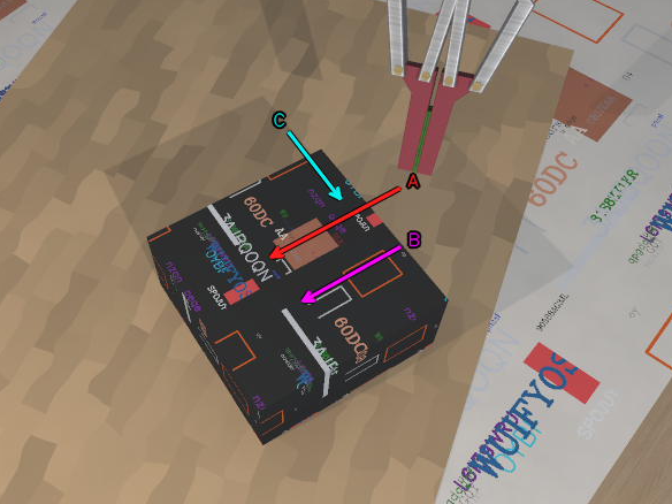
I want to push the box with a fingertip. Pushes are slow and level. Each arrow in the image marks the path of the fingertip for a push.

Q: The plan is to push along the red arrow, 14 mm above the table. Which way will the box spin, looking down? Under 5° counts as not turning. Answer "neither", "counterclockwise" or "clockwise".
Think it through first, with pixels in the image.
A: The push goes from [398, 188] to [272, 256].
In the image, it goes mostly left.
The center of mass is at [293, 291]. Projected to the push's height, it's at [293, 303].
The push's line passes above the center of mass.
Pushing left, above the center of mass, turns it counterclockwise.
Answer: counterclockwise
